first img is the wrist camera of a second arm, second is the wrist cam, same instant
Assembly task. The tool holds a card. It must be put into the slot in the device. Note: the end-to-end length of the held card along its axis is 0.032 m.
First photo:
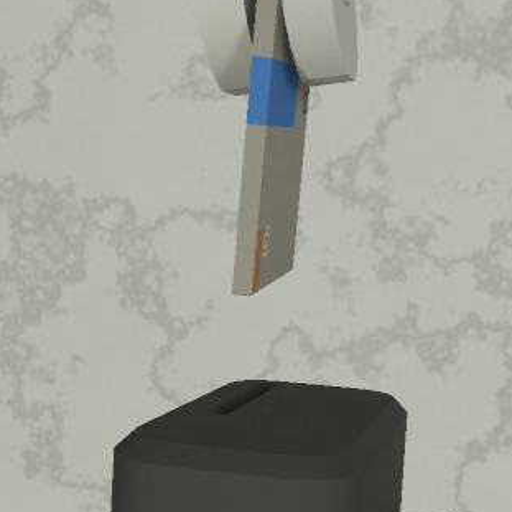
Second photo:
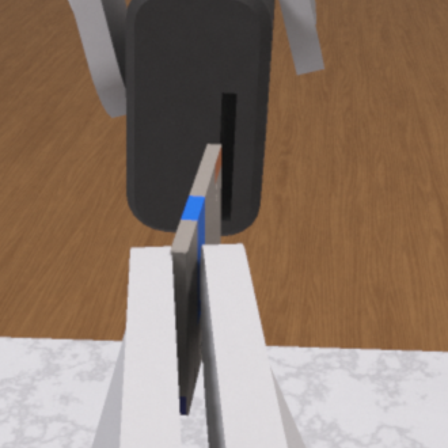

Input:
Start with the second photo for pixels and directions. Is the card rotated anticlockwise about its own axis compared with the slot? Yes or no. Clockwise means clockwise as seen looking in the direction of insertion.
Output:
yes

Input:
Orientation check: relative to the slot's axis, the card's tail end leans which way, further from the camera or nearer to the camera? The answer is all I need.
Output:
nearer

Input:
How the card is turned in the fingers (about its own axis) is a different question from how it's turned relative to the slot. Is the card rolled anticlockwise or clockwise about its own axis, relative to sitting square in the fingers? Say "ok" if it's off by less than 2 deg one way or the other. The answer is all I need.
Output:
ok

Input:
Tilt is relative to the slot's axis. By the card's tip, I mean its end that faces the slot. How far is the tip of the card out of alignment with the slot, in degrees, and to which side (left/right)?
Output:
3 degrees, right

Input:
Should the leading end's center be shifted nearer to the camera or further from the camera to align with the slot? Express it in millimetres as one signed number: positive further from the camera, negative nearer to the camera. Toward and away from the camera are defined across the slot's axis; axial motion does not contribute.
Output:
-2.9
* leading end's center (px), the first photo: (264, 281)
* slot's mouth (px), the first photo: (245, 397)
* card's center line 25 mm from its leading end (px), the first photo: (284, 57)
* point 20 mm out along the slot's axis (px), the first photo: (255, 218)
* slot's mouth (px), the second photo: (226, 158)
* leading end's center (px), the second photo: (214, 214)
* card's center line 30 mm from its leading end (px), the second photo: (182, 327)
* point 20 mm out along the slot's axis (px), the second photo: (216, 225)
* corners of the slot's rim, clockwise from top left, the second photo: (221, 92), (237, 93), (230, 221), (216, 220)
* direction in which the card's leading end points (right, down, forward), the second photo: [0.14, -0.33, 0.93]
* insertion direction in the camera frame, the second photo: [0.10, -0.40, 0.91]
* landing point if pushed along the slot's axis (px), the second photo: (221, 173)
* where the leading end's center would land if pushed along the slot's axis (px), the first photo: (258, 394)

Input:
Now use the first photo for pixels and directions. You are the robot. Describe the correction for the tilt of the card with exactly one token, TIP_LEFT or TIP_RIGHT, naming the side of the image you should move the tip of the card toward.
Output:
TIP_RIGHT

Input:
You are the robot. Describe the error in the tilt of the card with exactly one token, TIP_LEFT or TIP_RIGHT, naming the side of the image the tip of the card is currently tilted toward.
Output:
TIP_LEFT
